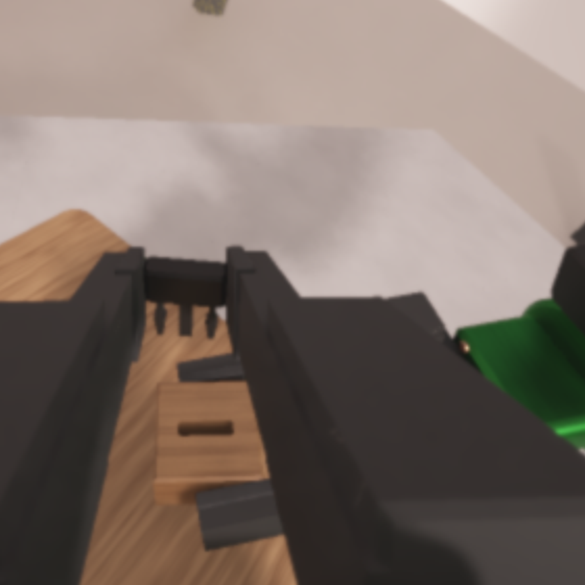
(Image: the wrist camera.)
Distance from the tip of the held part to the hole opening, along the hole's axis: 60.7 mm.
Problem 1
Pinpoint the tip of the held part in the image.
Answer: (186, 331)
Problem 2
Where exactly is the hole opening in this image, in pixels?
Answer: (205, 428)
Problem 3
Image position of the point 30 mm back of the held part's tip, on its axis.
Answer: (185, 269)
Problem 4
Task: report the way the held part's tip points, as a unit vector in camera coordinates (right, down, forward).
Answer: [-0.01, 0.76, 0.65]
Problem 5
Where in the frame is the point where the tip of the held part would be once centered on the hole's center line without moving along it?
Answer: (209, 337)
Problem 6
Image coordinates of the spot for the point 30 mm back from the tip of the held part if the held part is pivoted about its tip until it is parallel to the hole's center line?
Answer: (185, 269)
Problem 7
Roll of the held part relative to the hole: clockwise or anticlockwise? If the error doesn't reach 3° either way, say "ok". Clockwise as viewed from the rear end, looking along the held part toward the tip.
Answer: Clockwise
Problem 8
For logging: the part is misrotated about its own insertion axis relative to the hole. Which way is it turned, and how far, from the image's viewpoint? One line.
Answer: clockwise 7 degrees
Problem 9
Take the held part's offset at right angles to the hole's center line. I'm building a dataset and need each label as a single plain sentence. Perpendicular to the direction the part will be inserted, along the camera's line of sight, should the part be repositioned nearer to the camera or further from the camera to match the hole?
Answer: It should be repositioned nearer to the camera.
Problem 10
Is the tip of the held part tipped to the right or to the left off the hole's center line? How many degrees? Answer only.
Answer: 0°
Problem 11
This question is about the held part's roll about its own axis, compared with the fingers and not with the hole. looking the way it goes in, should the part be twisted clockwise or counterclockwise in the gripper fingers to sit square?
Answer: counterclockwise
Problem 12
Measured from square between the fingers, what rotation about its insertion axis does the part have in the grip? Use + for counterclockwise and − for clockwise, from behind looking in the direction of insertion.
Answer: -7°
